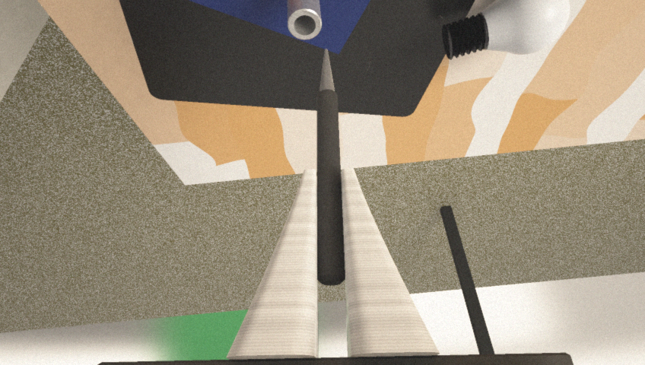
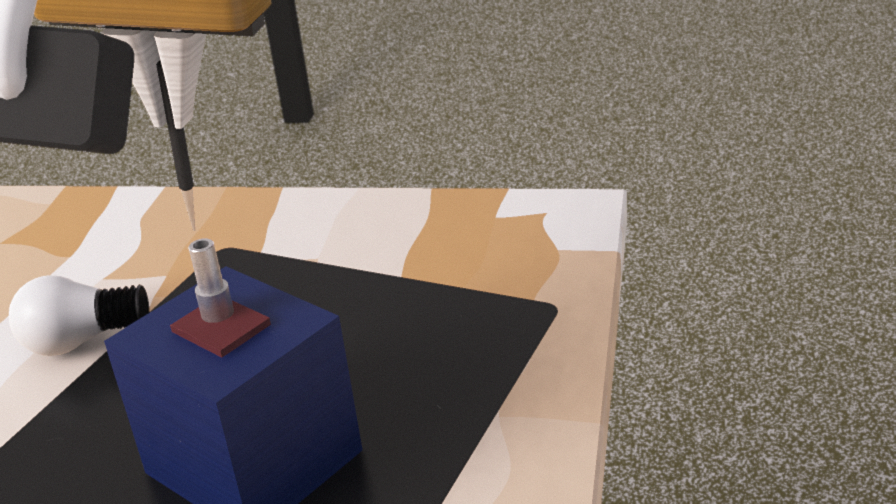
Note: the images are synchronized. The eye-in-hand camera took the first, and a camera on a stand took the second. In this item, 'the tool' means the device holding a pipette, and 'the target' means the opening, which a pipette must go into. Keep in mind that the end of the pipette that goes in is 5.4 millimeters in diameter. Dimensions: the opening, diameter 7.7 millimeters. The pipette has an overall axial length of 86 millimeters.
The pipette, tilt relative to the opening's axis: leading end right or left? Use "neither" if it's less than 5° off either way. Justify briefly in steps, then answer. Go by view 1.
Leading end at (326, 50)
50 mm back along its center line: (328, 161)
If it were straight, that would be at (338, 160)
The difference has a component of 10.1 px left
At about 3.4 px/mm, that's 10.1 / 3.4 = 3.0 mm
Its rear end leans asin(3.0 / 50) = 3° that way, so its leading end points right
=> neither

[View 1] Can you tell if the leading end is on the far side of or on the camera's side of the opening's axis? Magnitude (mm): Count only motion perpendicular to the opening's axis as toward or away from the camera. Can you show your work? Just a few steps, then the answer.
View 1: leading end at (326, 50), opening at (304, 25)
View 2: leading end at (194, 230), opening at (201, 244)
Let g be the gap along the axis, d the offset away from view 1's camera, and s the offset to the right in view 1
s ≈ 6.8 mm
In view 1 it looks 8.6 mm out along the axis: 0.56 g + 0.83 d - 0.04 s = 8.6
In view 2 it looks 7.2 mm out along the axis: 0.87 g + 0.43 d + 0.23 s = 7.2
Solving: g = 1.8 mm, d = 9.5 mm
=> Far side, 9.5 mm
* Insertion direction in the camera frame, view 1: [-0.08, -0.85, 0.53]
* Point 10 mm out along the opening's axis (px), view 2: (196, 226)
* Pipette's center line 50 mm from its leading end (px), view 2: (177, 135)
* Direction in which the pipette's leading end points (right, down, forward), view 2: [0.04, 0.85, 0.53]
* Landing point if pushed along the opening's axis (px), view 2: (195, 233)
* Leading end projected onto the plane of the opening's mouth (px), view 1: (325, 46)
